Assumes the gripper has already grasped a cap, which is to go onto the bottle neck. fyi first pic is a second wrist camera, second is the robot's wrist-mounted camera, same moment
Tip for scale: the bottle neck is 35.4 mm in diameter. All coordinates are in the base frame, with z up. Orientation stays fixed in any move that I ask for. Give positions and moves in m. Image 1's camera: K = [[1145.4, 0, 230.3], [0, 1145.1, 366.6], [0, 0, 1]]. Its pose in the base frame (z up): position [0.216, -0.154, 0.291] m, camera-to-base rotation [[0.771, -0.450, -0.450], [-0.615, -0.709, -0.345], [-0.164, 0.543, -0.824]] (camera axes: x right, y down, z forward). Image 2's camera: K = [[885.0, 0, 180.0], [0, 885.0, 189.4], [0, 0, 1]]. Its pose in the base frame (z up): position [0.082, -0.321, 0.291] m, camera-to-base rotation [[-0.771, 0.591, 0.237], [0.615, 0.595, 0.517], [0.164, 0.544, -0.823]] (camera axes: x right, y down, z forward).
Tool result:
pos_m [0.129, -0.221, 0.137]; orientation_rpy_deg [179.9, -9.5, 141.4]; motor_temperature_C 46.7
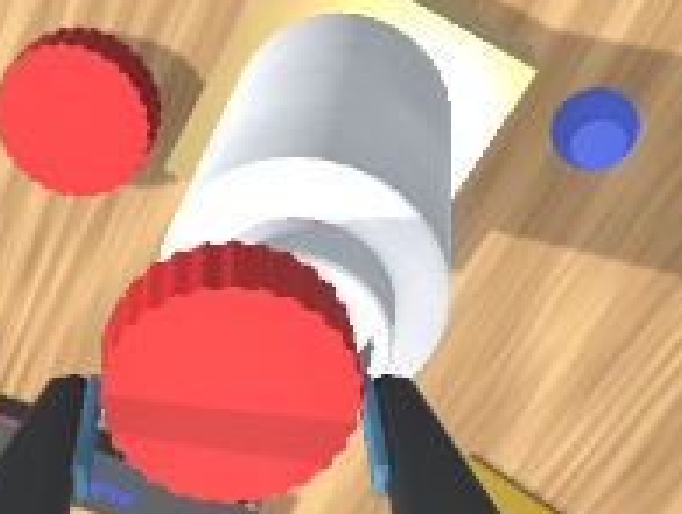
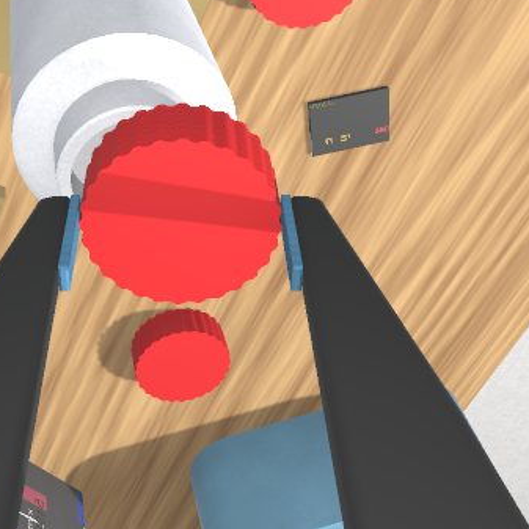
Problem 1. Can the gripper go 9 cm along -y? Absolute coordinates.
[0.129, -0.311, 0.137]
